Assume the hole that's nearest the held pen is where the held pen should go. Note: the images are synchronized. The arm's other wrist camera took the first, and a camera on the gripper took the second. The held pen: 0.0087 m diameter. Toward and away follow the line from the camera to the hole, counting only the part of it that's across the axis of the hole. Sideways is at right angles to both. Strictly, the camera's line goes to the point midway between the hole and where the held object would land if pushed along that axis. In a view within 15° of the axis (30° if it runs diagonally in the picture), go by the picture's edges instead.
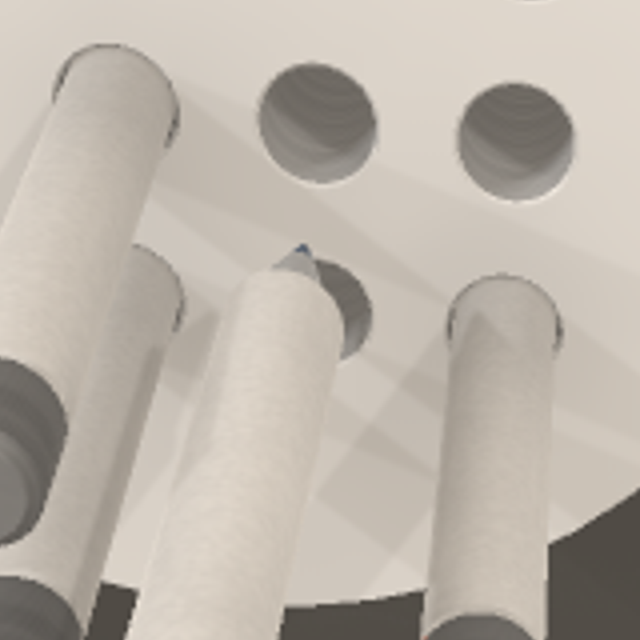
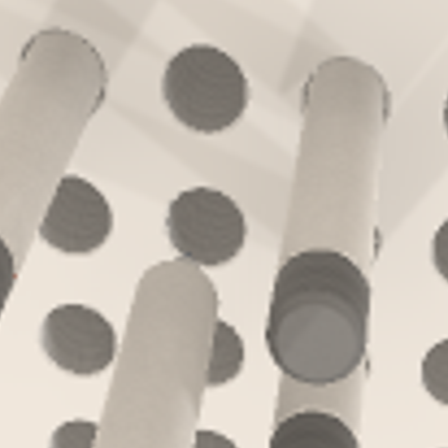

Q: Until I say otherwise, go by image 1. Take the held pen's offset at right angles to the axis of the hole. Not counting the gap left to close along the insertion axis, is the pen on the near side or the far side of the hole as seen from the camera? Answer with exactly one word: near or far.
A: far
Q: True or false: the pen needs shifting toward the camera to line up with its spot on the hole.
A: True
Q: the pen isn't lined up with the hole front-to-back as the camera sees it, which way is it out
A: back, away from the camera
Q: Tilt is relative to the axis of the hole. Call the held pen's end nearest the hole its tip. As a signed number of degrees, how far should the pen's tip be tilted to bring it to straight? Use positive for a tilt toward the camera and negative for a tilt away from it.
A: -2°
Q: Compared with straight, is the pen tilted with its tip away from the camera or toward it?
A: It's tilted with its tip toward the camera.
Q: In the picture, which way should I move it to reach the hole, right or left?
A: left
